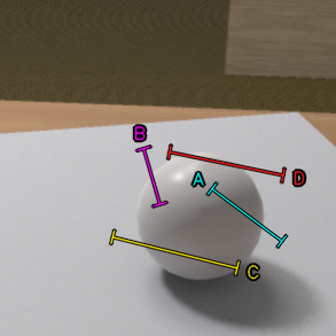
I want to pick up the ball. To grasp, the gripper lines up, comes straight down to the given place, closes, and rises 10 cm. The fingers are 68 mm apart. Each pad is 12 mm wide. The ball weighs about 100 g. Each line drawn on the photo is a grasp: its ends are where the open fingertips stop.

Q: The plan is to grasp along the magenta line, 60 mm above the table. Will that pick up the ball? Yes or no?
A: No
